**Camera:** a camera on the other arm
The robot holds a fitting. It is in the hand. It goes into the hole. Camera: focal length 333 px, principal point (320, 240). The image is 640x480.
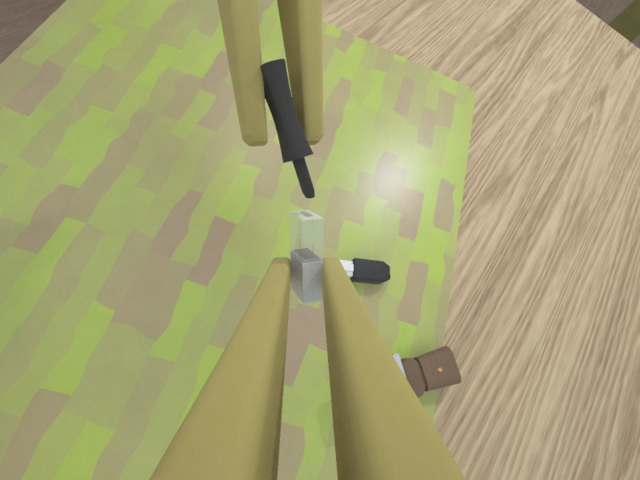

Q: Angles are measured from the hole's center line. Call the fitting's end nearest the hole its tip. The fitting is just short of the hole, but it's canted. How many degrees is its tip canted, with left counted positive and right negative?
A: -17°
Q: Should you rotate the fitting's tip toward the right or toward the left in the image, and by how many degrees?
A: Toward the left, 17°
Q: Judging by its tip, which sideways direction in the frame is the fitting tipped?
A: Right
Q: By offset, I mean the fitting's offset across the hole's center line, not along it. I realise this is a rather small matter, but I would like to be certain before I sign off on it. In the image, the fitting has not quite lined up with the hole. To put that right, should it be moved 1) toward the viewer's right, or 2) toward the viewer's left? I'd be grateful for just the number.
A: 2
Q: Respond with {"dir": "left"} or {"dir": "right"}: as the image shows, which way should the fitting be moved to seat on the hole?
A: {"dir": "left"}
